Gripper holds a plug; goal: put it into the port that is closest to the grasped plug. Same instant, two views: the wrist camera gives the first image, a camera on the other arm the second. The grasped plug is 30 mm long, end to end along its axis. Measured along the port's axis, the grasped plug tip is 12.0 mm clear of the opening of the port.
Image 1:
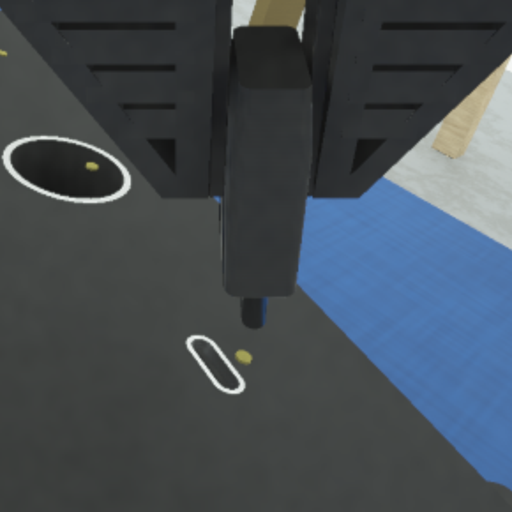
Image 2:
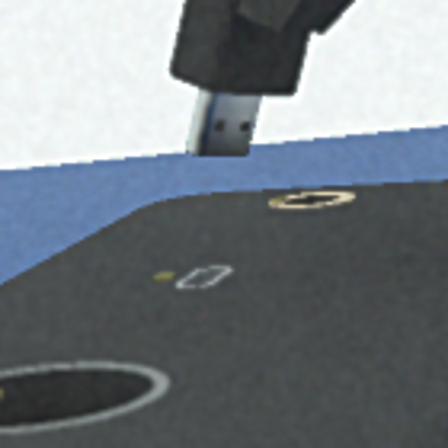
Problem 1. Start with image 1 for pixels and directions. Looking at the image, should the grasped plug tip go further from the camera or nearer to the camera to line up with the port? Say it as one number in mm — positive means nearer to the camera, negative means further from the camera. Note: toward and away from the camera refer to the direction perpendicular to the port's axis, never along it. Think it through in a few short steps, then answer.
Image 1: tip at [251, 301], port at [214, 363]
Image 2: tip at [216, 153], port at [204, 277]
Let g be the gap along the axis, d the offset away from image 1's camera, and s the offset to the right in image 1
s ≈ 1.2 mm
In image 1 it looks 7.5 mm out along the axis: 0.79 g + 0.61 d = 7.5
In image 2 it looks 2.5 mm across the axis (right is positive): -0.91 d - 0.42 s = 2.5
Solving: g = 12.0 mm, d = -3.3 mm
=> -3.3

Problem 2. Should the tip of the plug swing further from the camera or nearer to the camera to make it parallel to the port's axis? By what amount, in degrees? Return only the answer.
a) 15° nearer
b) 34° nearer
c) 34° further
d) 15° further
a

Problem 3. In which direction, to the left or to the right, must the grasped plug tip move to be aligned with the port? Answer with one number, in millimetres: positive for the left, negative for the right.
1.2

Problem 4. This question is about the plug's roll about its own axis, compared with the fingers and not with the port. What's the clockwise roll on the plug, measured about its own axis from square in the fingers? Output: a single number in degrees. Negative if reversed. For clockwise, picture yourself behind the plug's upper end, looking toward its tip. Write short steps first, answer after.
Across its tip, its midline runs from [239, 301] to [262, 301]
Square in the fingers, that would run from [239, 301] to [262, 301]
So it's rolled about 0°
=> 0

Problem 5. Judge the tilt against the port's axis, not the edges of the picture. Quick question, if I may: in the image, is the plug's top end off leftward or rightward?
It is off 12° leftward.

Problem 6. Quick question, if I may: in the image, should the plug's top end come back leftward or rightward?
It should come back 12° rightward.

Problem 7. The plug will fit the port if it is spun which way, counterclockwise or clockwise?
counterclockwise

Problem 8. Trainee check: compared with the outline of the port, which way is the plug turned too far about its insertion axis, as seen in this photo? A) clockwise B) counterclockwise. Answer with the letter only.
A
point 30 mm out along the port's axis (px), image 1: [301, 141]
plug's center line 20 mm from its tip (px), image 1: [262, 150]
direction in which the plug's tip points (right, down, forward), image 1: [0.00, 0.82, 0.57]
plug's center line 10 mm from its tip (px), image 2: [238, 58]
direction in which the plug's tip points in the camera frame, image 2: [-0.23, 0.95, 0.21]
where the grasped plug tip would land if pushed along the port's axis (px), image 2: [227, 270]
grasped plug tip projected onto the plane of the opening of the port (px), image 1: [218, 384]

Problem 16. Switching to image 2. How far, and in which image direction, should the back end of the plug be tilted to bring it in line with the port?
18° to the left

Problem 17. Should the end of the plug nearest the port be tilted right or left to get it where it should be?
right

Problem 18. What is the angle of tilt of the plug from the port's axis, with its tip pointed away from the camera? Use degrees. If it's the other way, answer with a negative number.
5
